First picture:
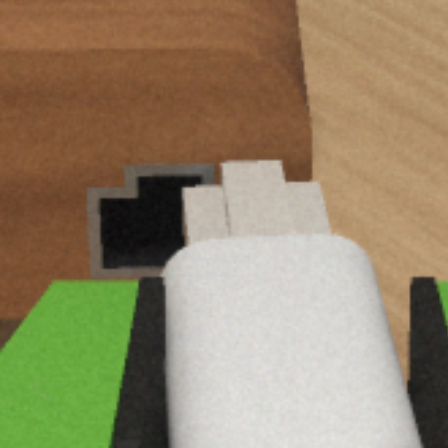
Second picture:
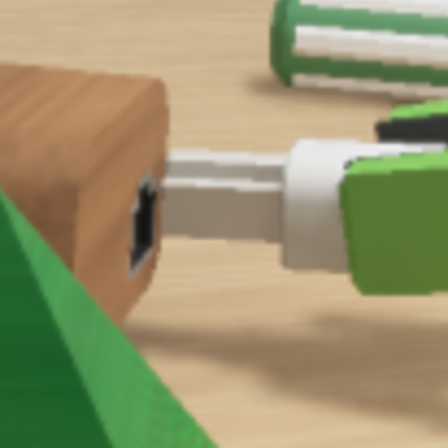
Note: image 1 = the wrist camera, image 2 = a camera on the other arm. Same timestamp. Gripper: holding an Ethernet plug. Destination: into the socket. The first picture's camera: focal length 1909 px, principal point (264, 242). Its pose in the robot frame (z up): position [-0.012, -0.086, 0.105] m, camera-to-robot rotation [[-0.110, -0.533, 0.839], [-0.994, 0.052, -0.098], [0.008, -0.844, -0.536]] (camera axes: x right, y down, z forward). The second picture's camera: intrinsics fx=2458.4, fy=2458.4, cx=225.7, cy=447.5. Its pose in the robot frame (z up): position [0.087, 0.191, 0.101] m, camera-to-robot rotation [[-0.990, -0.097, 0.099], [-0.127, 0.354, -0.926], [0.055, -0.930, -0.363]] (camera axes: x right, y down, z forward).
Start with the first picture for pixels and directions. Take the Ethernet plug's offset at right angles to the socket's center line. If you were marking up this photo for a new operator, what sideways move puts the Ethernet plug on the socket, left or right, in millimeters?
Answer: Left, 7 mm
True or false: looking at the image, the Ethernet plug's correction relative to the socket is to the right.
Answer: False
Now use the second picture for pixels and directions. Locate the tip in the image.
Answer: (168, 197)
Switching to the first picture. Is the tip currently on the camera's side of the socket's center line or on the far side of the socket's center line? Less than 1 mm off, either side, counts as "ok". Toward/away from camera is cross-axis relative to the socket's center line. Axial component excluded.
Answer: Camera's side
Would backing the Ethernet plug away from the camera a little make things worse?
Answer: No
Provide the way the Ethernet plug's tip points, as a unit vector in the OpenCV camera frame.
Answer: [-0.09, -0.50, 0.86]
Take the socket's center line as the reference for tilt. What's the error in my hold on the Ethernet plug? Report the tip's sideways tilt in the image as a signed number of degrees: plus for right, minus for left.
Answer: -3°
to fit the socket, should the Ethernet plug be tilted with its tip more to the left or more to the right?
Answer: right
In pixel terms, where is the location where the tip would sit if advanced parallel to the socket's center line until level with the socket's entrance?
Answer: (250, 207)
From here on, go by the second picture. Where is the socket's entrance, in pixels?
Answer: (143, 230)
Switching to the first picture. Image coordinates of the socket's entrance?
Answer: (170, 232)
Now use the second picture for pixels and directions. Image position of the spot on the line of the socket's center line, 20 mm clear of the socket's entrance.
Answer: (305, 248)
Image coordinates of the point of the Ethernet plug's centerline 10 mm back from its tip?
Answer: (248, 202)
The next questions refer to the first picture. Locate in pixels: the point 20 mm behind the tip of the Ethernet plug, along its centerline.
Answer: (272, 343)
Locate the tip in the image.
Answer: (251, 216)
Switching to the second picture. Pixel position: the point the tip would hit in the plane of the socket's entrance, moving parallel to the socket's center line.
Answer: (156, 196)
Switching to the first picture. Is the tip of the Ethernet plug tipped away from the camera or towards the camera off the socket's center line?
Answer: Away
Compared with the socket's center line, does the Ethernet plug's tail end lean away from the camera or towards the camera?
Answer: Towards
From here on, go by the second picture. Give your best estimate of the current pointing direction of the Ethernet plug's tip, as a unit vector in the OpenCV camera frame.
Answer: [-0.99, -0.07, 0.13]
